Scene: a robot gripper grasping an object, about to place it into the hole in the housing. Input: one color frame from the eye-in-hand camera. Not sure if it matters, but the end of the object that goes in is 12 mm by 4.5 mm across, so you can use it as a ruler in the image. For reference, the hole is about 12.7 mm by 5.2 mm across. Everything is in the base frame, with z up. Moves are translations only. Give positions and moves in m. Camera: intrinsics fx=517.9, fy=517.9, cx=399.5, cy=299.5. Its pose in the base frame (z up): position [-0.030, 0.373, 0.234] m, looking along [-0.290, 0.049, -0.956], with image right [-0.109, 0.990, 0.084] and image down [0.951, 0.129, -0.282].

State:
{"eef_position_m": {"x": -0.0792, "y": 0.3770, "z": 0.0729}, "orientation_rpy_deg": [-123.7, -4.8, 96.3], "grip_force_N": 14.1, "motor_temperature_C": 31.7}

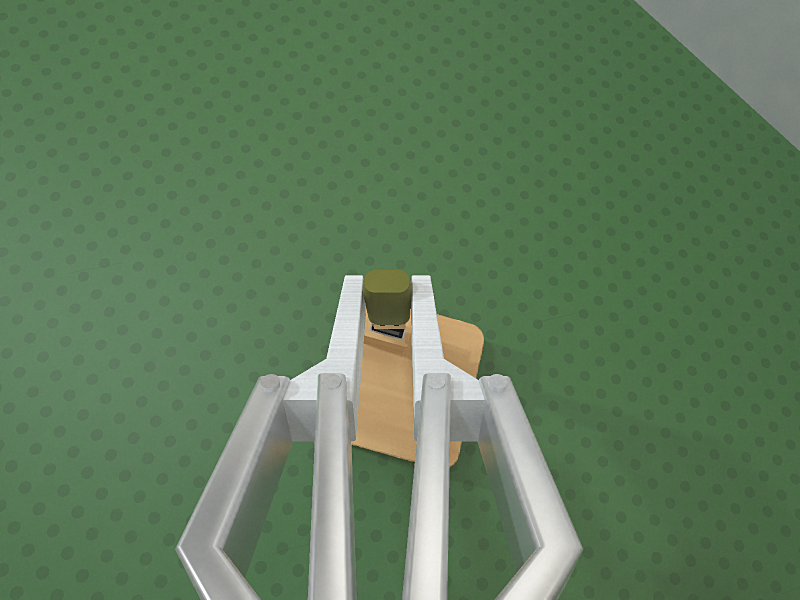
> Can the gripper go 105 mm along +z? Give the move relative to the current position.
{"x": 0.0000, "y": 0.0000, "z": 0.1050}
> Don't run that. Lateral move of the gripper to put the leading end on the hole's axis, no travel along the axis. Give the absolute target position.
{"x": -0.0791, "y": 0.3769, "z": 0.0729}
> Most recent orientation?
[-123.7, -4.8, 96.3]
